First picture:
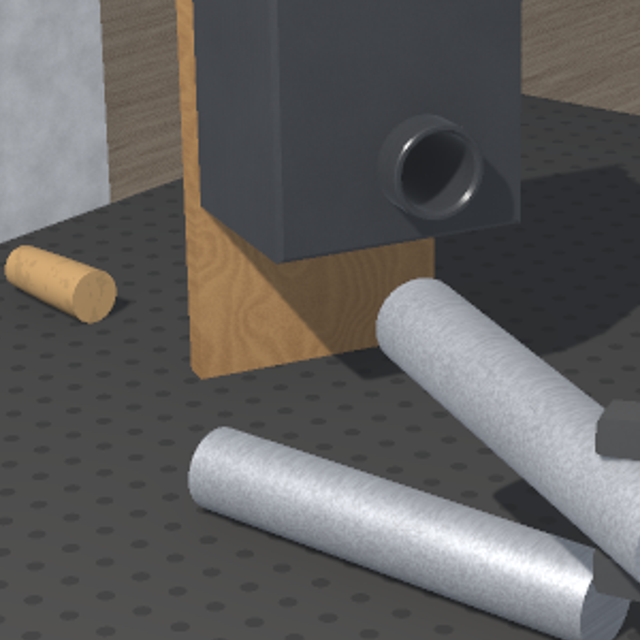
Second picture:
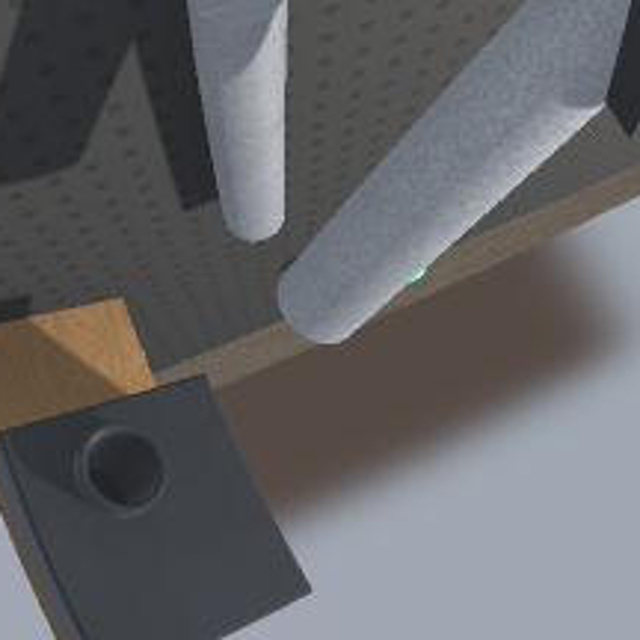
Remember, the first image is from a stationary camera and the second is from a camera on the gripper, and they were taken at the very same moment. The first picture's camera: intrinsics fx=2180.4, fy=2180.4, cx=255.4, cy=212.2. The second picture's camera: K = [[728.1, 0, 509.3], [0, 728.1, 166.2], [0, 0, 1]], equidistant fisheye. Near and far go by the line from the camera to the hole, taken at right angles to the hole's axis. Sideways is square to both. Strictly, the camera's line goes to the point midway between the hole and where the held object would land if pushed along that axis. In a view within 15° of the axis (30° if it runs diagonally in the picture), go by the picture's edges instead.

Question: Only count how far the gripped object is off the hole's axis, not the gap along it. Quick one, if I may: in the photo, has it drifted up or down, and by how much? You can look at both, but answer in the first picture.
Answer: Down, 29.5 mm
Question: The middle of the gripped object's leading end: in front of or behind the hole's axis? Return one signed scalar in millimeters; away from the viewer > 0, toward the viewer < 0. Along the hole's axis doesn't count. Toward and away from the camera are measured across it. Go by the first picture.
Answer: -22.5
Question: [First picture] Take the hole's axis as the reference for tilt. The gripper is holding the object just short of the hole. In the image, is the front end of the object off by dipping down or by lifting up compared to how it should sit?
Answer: up
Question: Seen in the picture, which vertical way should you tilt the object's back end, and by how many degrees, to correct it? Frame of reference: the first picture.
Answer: Up, 2°
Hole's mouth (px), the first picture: (439, 173)
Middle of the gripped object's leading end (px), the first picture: (418, 321)
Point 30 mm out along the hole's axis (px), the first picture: (503, 209)
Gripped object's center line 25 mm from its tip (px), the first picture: (473, 367)
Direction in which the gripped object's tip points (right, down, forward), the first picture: [-0.36, -0.31, 0.88]
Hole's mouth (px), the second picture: (124, 466)
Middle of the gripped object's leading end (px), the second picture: (318, 303)
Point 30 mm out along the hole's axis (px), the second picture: (149, 435)
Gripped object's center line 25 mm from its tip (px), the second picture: (377, 242)
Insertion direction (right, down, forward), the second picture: [-0.61, 0.55, 0.57]
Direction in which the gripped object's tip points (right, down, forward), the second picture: [-0.62, 0.58, 0.53]
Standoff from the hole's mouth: 59.6 mm
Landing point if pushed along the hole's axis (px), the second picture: (227, 393)
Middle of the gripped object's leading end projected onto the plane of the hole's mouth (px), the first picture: (299, 236)
